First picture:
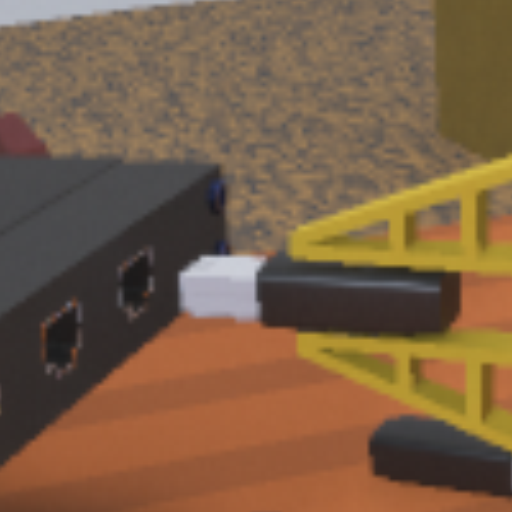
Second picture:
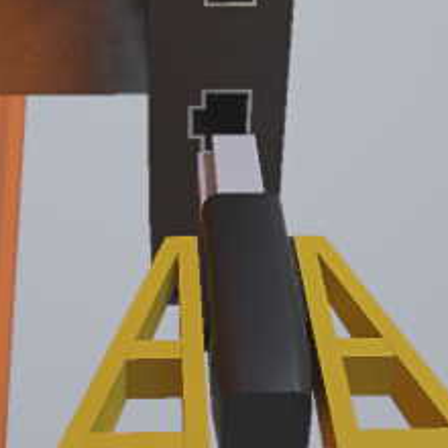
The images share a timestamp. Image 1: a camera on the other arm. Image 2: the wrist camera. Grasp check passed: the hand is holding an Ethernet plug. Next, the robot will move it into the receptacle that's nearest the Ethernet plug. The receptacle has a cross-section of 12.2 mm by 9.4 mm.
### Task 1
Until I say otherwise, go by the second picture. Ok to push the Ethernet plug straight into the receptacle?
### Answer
Yes. It's lined up and straight, so slide it straight in.
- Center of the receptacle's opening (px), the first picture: (135, 279)
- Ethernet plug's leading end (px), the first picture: (193, 282)
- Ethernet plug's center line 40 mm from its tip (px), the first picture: (407, 294)
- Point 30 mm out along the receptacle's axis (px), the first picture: (291, 288)
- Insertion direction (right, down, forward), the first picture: [-0.95, -0.09, 0.31]
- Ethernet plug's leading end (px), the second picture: (232, 163)
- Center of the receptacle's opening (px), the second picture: (225, 122)
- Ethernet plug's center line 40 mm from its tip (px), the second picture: (258, 374)
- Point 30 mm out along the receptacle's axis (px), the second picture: (241, 248)
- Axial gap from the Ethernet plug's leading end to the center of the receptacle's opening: 11.4 mm
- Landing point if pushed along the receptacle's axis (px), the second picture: (227, 121)
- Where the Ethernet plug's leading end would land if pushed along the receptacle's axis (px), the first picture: (135, 279)
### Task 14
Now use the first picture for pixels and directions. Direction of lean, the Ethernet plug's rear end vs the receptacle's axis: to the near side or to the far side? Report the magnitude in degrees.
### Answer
0 degrees
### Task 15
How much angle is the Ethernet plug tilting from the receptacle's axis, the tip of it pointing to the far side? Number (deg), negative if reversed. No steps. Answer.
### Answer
0
